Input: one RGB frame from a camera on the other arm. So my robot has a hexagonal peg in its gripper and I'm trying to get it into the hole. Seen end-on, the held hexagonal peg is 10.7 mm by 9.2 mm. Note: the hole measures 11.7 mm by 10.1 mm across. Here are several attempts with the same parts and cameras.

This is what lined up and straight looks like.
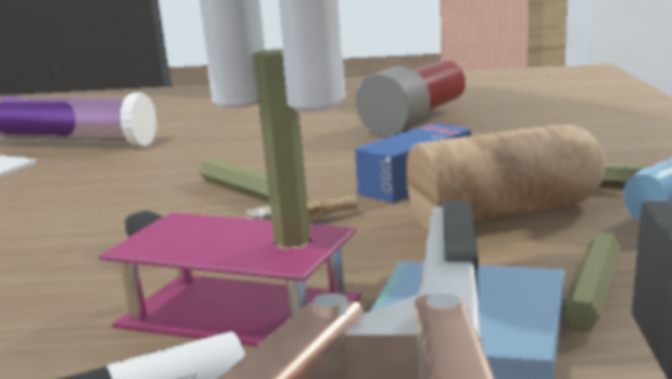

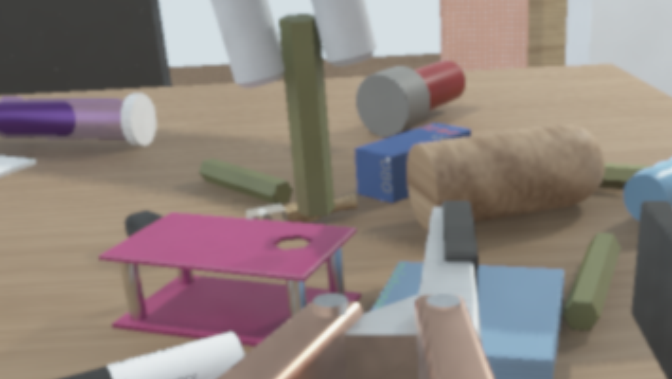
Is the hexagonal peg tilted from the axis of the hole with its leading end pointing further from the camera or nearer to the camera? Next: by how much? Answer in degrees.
further, 5 deg
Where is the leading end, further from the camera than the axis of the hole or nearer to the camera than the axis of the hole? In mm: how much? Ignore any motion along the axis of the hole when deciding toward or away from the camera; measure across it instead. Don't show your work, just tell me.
nearer, 1.5 mm
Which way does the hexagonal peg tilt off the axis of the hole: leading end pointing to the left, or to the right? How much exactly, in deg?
0 deg

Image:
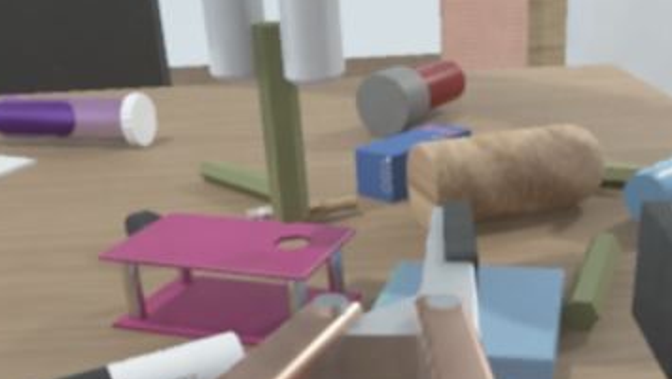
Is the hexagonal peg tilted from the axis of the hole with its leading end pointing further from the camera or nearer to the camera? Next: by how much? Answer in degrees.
0 deg
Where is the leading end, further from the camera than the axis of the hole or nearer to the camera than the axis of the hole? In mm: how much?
nearer, 0.3 mm
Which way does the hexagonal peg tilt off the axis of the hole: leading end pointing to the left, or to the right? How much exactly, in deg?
0 deg

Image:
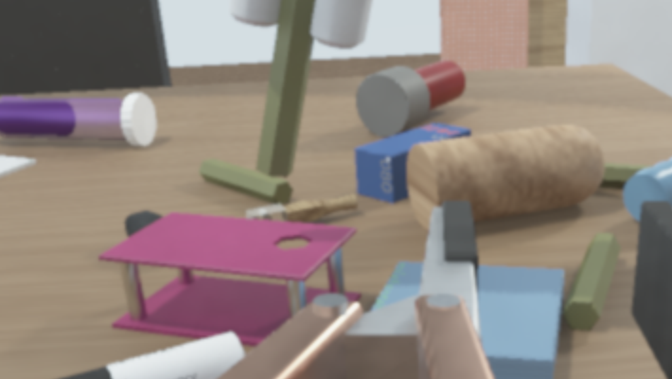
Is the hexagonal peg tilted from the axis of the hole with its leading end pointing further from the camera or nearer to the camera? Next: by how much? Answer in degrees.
further, 4 deg
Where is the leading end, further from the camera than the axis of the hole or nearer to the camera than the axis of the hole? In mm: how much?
further, 5.3 mm
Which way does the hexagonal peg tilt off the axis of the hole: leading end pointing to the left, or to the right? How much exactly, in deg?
left, 14 deg

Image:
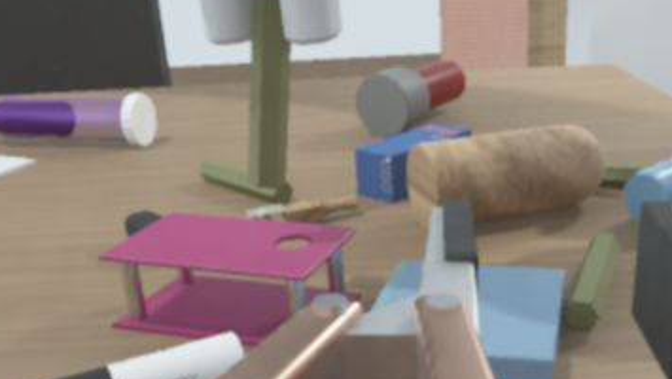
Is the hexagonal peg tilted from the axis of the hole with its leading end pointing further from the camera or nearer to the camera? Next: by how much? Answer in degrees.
nearer, 2 deg
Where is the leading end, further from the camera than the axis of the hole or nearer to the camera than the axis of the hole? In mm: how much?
further, 3.4 mm
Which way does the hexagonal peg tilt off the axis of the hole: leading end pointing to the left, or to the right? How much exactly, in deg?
left, 8 deg

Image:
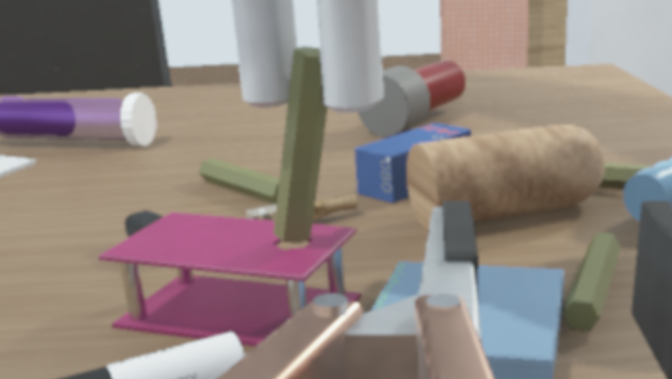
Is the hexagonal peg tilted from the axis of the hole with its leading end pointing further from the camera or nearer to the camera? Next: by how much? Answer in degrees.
further, 6 deg
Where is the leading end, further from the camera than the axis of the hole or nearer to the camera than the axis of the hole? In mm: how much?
0.0 mm
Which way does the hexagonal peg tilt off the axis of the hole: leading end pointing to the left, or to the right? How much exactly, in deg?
left, 11 deg

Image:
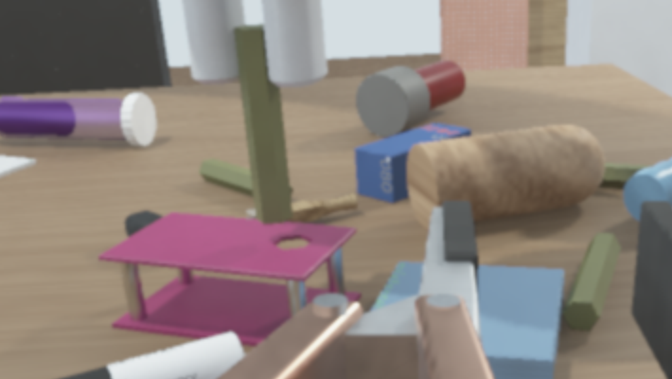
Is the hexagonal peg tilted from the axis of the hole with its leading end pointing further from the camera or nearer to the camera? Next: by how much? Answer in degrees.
0 deg
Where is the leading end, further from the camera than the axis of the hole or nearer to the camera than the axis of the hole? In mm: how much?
further, 3.5 mm
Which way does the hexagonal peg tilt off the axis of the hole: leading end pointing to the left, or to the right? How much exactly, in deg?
0 deg

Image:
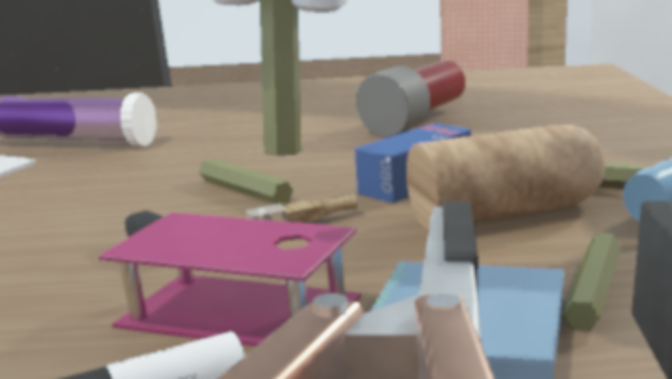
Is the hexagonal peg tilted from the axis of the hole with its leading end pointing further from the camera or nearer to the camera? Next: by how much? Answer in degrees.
nearer, 5 deg
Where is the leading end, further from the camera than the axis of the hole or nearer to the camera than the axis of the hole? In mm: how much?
further, 3.9 mm
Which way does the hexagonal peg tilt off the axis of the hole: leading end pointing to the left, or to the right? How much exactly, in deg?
left, 4 deg
